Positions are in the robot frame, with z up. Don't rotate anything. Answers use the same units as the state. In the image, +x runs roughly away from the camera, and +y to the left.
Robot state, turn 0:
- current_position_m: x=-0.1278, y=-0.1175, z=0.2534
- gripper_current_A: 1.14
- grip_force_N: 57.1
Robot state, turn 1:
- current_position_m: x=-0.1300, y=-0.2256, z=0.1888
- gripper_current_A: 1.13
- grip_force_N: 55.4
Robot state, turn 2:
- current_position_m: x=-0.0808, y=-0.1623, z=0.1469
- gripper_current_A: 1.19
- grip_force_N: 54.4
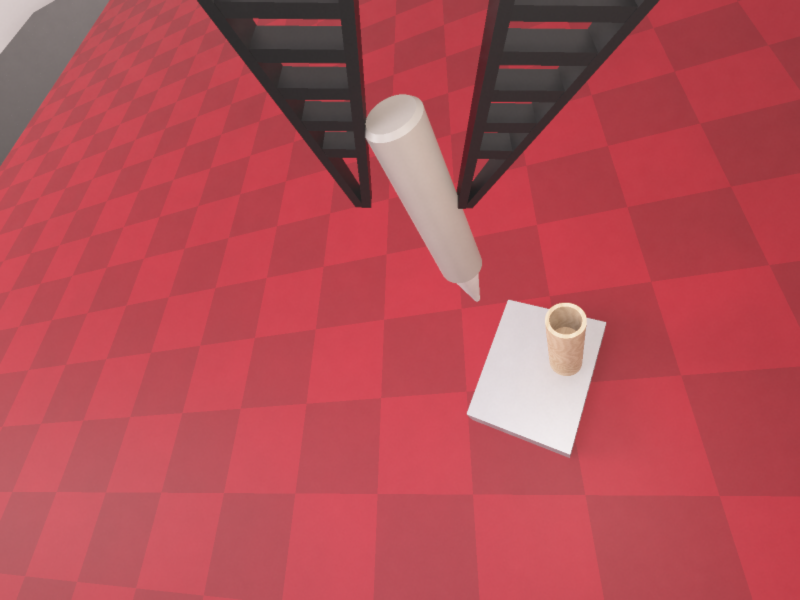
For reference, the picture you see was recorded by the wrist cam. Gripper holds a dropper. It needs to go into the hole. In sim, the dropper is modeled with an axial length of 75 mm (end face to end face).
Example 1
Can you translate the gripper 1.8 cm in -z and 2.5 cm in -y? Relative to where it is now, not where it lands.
x=0.0000, y=-0.0250, z=-0.0180

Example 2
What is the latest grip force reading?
54.4 N
